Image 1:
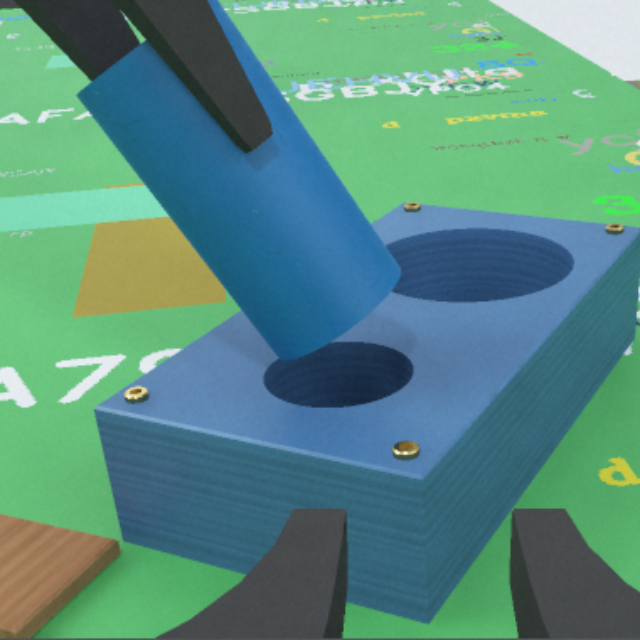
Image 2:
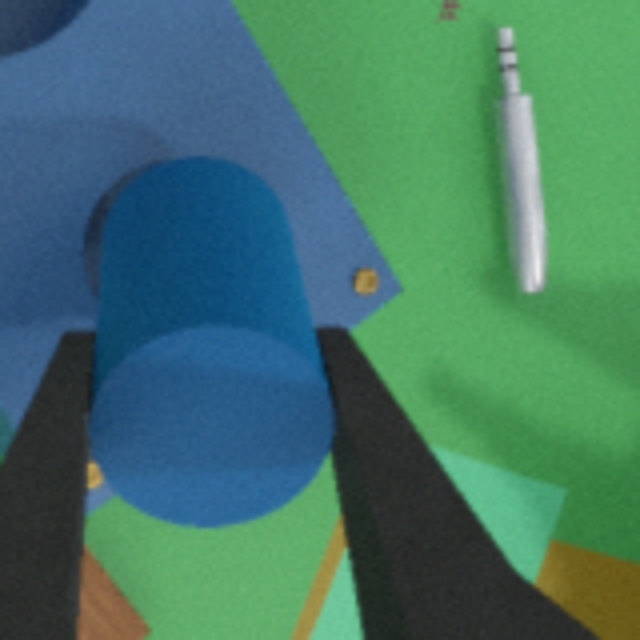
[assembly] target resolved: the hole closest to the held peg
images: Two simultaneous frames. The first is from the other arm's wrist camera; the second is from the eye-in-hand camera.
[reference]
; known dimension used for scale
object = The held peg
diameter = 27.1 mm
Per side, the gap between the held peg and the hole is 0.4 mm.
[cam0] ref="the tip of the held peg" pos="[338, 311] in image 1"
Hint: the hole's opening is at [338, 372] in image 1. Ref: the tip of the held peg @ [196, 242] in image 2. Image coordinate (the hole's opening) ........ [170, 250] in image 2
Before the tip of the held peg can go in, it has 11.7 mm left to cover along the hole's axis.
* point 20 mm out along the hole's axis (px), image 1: [329, 269]
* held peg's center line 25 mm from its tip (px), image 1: [253, 195]
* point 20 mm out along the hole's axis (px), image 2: [220, 249]
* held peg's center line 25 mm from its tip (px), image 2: [202, 318]
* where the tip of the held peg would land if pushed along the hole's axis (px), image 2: [169, 243]
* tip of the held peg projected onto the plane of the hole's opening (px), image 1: [343, 370]

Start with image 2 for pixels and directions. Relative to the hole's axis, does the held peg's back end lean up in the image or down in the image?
down

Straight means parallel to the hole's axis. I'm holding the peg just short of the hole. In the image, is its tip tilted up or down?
Up

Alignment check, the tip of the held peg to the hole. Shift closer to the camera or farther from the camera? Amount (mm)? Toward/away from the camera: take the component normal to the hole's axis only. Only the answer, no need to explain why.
0.2 mm farther

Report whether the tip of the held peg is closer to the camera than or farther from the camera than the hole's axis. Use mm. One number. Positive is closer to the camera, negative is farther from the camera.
0.2

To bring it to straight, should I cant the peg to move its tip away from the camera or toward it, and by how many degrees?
Tip toward the camera, 20°

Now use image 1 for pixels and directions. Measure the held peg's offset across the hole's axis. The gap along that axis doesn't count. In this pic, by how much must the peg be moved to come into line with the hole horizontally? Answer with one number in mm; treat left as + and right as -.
+0.9 mm

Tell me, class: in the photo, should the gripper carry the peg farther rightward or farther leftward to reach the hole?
It should carry it farther leftward.
